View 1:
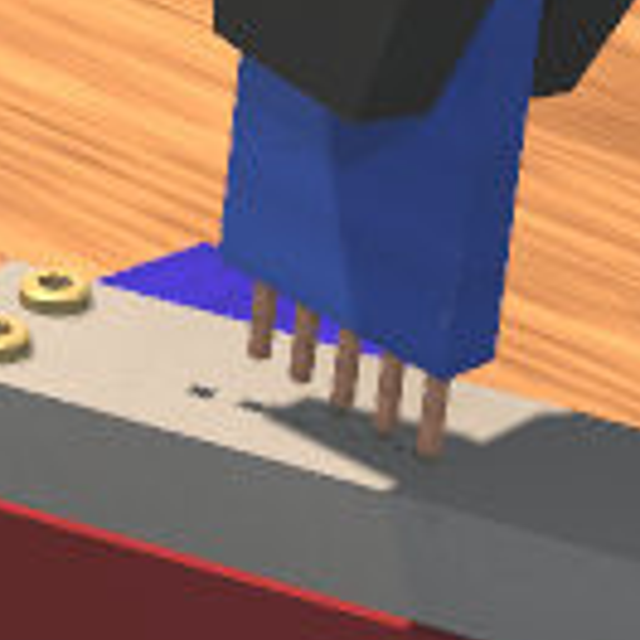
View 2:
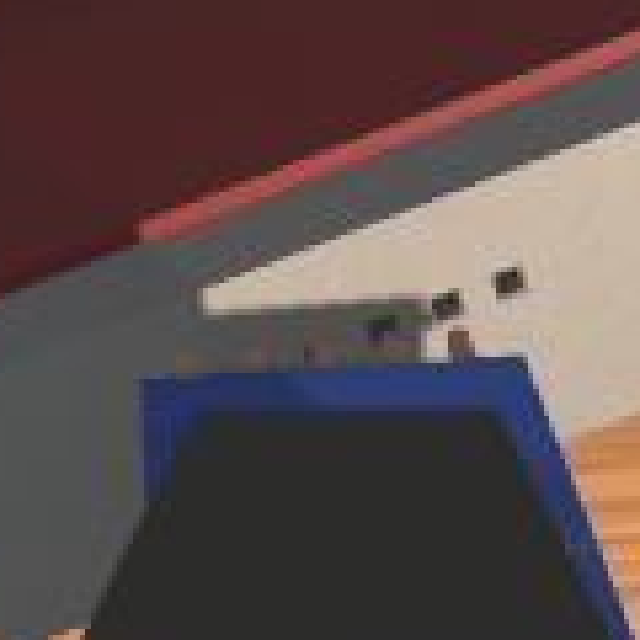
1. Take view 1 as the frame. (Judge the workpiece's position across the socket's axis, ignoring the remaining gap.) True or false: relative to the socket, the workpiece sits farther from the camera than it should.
False
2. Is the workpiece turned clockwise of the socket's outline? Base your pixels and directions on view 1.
Yes.
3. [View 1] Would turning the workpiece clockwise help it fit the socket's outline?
No.
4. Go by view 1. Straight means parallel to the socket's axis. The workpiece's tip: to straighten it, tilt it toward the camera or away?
Toward, by 2.7°.
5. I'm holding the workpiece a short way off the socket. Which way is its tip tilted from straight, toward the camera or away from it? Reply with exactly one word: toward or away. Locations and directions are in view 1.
away
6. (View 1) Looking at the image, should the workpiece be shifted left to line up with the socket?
Yes
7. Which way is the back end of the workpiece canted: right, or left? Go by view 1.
It's canted right.
